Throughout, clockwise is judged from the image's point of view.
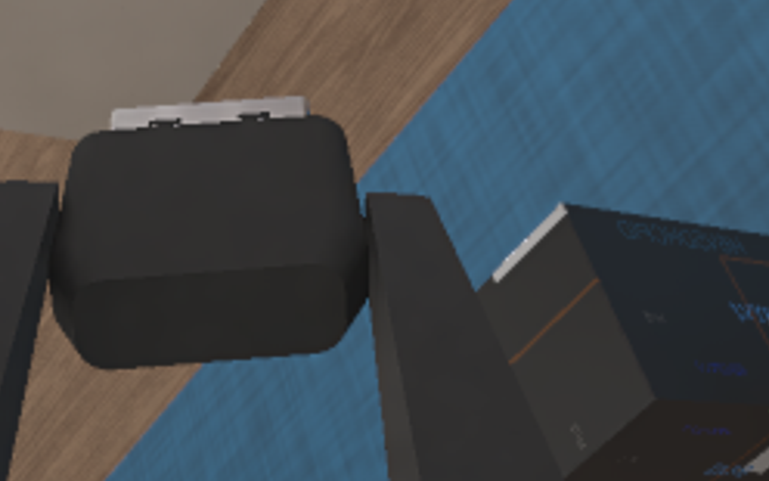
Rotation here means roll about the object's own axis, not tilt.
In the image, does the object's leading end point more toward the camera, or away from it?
Away
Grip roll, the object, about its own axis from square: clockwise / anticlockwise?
Anticlockwise
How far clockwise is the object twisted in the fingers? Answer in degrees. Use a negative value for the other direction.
-6
